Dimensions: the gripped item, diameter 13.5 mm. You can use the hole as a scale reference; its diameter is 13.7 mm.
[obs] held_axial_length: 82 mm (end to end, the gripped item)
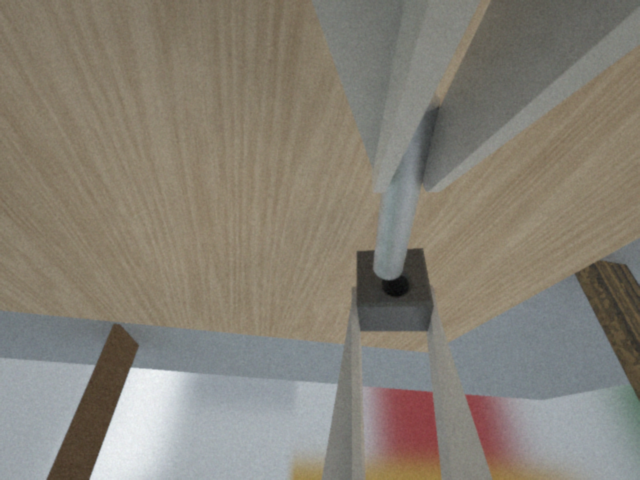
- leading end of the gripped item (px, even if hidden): (387, 269)
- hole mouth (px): (395, 283)
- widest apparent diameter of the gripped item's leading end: 24 px
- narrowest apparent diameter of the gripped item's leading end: 19 px
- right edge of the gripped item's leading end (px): (399, 270)
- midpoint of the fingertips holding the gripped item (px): (401, 171)
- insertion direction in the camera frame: [0.16, 0.65, 0.74]
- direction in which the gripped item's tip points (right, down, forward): [0.07, 0.65, 0.76]
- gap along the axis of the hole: 10.3 mm
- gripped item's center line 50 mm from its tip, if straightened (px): (388, 187)
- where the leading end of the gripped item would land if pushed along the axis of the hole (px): (387, 281)
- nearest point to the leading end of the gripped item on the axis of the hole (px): (395, 271)

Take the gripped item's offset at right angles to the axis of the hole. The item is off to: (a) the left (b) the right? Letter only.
a

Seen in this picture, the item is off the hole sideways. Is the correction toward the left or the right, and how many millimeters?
Toward the right, 3.8 mm

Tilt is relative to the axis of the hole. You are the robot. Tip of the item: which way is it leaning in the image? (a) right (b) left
b
